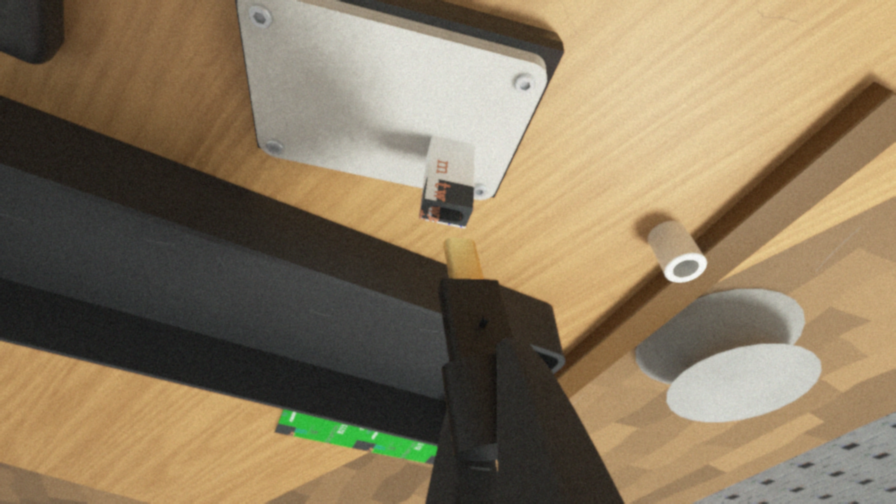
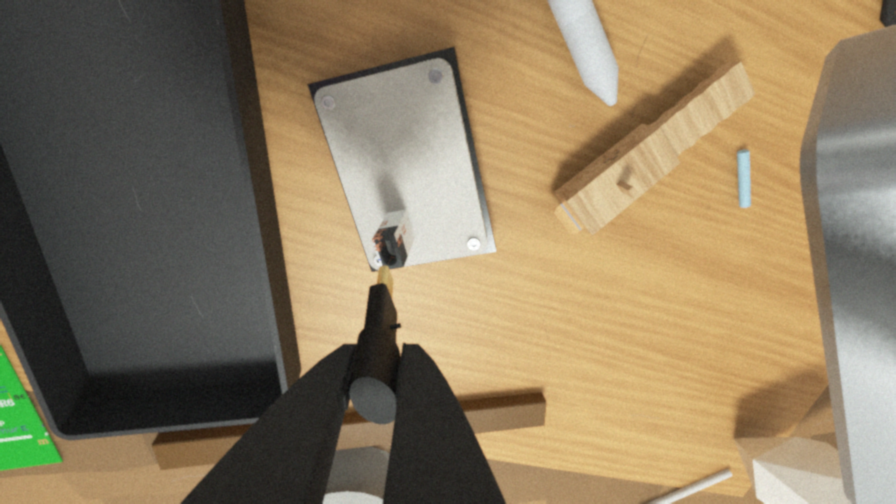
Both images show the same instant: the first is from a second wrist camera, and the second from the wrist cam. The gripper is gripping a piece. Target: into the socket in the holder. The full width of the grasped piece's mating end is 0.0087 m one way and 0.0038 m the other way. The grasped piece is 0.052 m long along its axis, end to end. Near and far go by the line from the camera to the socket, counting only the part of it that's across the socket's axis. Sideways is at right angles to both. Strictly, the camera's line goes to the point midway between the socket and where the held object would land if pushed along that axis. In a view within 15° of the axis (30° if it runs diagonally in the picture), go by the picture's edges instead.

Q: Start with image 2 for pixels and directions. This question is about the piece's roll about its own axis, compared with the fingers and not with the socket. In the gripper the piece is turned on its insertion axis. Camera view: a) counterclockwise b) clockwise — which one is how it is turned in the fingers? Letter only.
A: a
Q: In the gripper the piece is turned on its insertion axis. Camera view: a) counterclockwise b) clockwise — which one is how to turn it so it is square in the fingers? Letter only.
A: b
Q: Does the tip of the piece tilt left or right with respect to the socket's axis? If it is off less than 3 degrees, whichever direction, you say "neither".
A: Left
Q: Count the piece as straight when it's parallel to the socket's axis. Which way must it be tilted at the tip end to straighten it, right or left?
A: right
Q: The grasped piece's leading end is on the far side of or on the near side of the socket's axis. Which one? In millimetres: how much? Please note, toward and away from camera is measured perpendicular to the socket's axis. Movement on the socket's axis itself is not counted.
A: 3 mm to the far side
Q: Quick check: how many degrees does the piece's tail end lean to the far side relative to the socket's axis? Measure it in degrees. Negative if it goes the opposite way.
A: 5
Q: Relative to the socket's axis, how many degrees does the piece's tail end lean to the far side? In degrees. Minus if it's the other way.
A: 5
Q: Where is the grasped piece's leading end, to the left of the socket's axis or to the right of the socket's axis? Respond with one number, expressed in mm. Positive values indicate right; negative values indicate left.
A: 3
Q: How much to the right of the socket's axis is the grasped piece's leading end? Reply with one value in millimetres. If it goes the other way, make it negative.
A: 3
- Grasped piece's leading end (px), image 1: [458, 242]
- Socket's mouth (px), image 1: [445, 214]
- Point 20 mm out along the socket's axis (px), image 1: [440, 276]
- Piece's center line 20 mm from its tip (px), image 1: [472, 306]
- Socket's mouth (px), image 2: [387, 253]
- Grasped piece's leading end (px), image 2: [386, 274]
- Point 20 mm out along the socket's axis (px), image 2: [374, 280]
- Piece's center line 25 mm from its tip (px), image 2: [381, 325]
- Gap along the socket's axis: 9 mm
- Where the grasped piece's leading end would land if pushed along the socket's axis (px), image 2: [391, 263]
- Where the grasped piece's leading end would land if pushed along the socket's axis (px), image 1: [460, 217]
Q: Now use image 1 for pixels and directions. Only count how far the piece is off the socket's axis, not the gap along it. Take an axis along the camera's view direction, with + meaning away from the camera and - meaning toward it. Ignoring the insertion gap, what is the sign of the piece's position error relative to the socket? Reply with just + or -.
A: +
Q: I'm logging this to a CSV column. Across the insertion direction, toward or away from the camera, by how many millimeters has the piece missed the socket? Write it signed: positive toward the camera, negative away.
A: -1
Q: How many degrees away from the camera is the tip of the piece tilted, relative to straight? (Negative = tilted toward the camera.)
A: 4°
